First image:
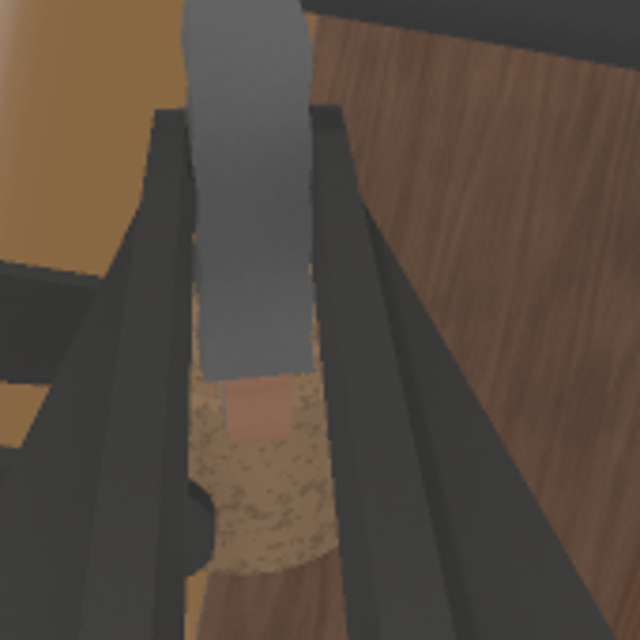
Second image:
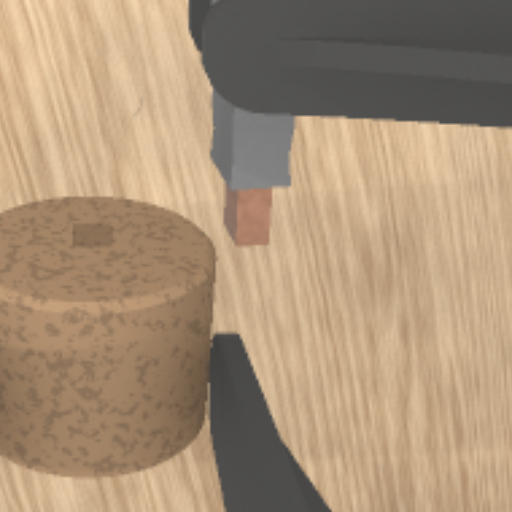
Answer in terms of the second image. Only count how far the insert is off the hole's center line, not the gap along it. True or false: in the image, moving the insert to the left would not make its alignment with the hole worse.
True

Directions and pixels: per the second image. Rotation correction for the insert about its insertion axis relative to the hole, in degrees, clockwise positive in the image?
+7

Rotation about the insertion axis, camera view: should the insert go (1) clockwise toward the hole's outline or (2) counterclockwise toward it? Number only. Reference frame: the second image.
1

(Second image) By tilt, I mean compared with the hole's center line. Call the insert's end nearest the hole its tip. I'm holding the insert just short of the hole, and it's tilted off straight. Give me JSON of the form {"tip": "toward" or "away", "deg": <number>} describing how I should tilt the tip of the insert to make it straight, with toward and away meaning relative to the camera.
{"tip": "toward", "deg": 2}

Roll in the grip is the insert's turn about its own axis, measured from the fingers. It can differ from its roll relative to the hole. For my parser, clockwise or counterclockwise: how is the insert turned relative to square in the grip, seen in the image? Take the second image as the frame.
counterclockwise
